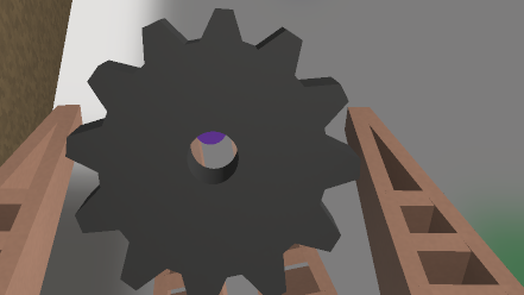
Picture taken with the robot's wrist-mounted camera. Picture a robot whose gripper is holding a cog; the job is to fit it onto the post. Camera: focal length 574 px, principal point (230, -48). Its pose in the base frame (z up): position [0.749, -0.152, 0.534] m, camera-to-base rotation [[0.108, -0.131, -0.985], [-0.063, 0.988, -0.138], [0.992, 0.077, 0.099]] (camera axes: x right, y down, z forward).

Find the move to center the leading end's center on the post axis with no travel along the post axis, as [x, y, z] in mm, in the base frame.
[-0.1, -2.5, -1.0]
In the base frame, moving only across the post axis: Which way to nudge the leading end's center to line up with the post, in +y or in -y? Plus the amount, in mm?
-y, 2.5 mm
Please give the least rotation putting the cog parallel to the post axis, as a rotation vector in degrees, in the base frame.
[0, 0, -4]
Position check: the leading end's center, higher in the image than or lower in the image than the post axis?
lower
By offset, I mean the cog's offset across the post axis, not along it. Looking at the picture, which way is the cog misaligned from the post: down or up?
Down
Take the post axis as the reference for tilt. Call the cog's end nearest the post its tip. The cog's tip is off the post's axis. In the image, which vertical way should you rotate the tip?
Down
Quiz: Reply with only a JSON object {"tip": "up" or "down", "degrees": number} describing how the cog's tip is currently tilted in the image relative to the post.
{"tip": "up", "degrees": 4}
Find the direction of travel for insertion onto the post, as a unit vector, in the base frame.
[-1.00, 0.00, 0.10]
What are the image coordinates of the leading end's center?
(214, 144)
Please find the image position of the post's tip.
(210, 126)
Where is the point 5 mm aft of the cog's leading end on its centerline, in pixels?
(213, 151)
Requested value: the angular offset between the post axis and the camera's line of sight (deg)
9 degrees
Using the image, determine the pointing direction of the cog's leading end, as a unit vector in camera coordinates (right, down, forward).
[0.00, 0.08, 1.00]
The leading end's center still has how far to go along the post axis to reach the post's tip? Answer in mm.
Can't tell exactly when looking along the axis: about 0 to 8 mm. A side view would help.
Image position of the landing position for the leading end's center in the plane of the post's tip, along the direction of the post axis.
(214, 140)
